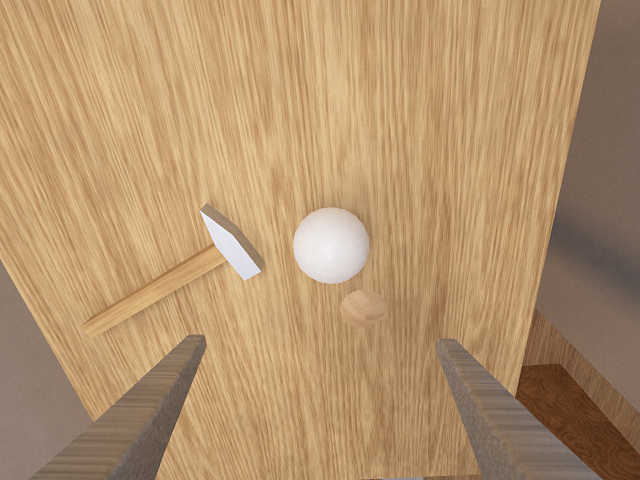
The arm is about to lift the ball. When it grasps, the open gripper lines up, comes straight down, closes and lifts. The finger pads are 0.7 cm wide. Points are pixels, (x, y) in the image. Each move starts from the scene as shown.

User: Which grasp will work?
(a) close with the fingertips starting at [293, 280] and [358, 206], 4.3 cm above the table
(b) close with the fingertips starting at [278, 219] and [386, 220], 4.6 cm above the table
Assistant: (a)
